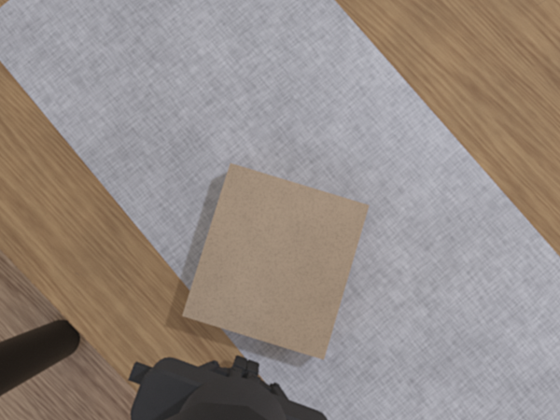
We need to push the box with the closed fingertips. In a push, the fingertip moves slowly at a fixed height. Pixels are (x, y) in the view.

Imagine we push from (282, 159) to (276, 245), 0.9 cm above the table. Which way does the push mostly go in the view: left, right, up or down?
down

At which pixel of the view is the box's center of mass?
(276, 259)

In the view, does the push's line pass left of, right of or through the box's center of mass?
Through it

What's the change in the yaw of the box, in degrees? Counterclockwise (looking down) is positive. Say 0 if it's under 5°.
0
